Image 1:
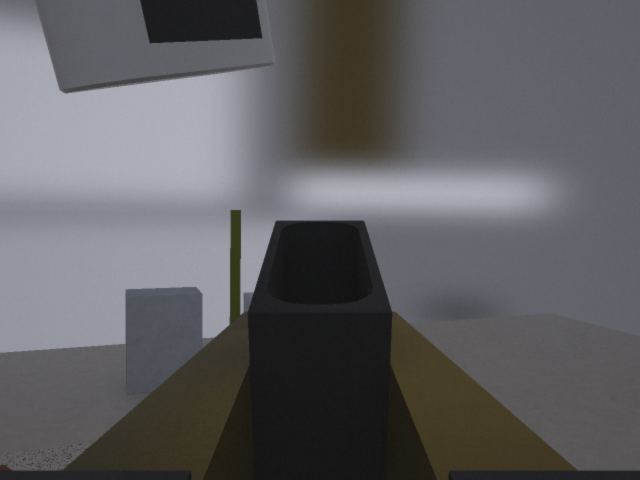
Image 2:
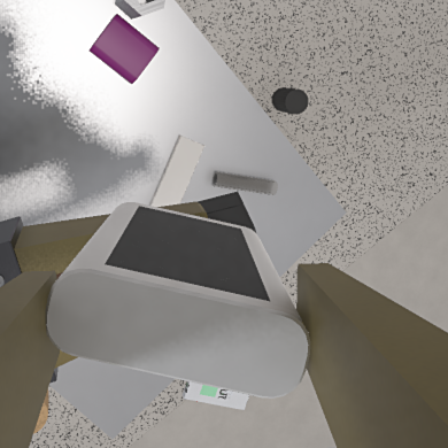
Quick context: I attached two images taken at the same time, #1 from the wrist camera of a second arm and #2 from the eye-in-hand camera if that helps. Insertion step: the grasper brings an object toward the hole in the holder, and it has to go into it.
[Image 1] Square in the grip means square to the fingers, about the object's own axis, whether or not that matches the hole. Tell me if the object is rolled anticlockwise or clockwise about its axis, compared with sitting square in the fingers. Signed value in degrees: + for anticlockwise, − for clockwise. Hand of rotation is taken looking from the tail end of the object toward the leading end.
-14
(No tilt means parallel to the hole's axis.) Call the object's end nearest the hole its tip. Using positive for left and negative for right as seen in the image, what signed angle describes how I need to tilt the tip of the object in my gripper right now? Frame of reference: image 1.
8°
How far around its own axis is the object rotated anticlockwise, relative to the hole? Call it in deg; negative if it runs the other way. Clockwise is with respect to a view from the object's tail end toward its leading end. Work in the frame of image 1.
-27
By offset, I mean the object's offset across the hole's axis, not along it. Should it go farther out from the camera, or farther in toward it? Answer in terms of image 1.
Farther in toward the camera, 4.8 mm.
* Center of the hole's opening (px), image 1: (319, 254)
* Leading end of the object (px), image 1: (184, 77)
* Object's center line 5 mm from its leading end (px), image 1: (178, 47)
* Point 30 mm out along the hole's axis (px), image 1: (319, 88)
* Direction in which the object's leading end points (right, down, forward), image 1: [0.14, 0.94, 0.31]
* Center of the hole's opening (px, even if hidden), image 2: (192, 272)
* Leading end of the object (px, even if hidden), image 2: (184, 239)
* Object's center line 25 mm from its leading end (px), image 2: (182, 259)
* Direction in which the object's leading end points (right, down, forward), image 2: [0.02, -0.10, 1.00]
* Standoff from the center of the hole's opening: 31.8 mm
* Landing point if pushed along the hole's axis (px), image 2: (181, 209)
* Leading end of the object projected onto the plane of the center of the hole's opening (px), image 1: (196, 250)
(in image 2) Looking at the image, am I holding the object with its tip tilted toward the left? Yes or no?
No
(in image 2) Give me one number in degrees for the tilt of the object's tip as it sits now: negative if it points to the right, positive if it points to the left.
-2°
